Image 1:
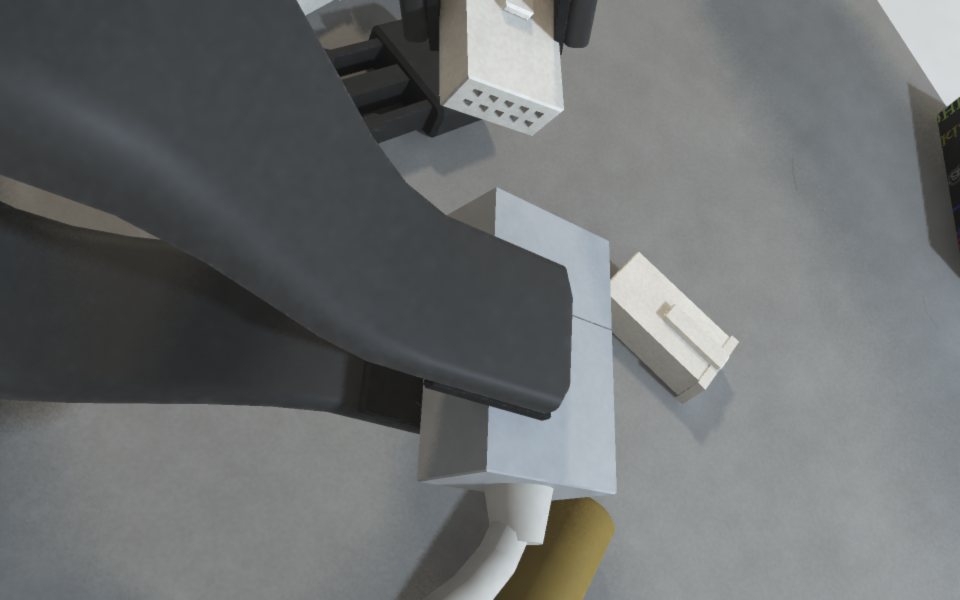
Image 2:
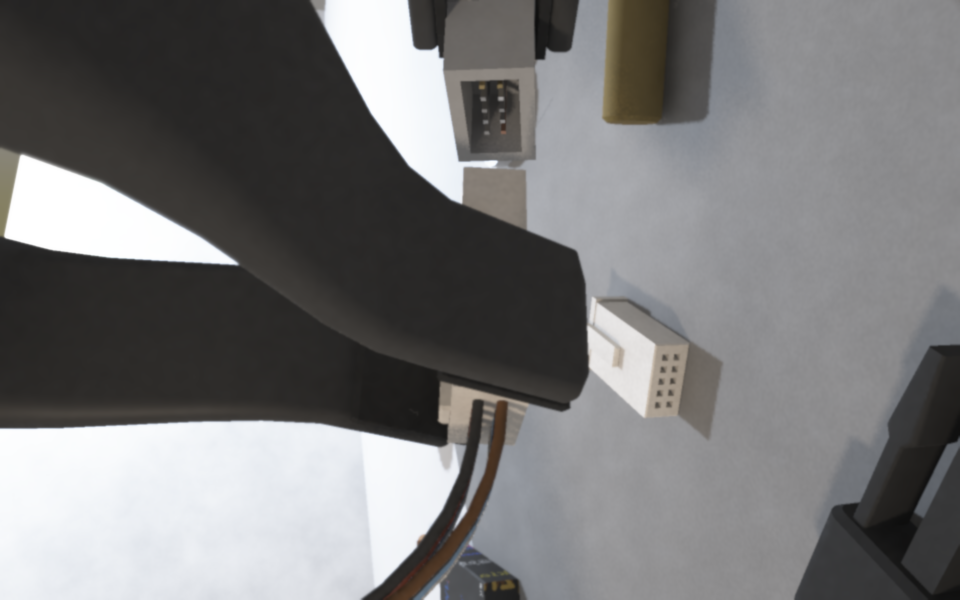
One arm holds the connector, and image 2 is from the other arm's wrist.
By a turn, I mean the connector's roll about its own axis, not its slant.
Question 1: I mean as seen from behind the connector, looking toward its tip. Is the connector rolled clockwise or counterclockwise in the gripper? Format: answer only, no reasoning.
Counterclockwise

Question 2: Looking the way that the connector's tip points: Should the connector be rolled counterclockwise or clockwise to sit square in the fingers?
Clockwise

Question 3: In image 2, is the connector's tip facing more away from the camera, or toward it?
Away
